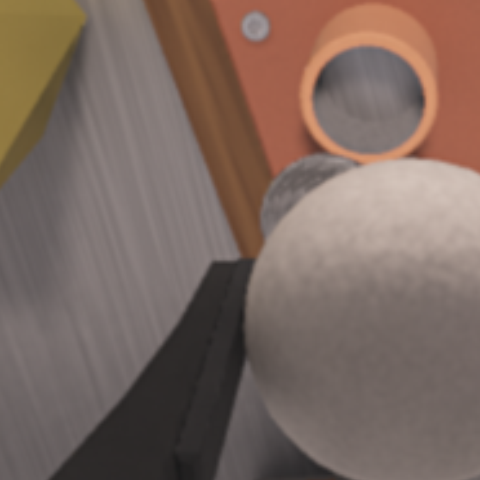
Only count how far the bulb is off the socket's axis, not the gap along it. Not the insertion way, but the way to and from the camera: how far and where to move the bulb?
1.7 mm closer to the camera

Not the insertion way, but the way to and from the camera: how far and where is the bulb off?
1.7 mm too far from the camera

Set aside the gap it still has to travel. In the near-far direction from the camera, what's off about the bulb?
It's too far from the camera.

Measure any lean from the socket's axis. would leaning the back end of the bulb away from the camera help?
yes

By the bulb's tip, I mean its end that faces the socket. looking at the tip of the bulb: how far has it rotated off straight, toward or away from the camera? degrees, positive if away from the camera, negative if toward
+9°

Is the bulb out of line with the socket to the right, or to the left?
left

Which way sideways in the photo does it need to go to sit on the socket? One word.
right

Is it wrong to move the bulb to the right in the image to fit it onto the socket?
No

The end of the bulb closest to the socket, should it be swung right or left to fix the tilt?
It should be swung right.

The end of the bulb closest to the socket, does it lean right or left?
It leans left.

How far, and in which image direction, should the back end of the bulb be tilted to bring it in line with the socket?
17° to the left
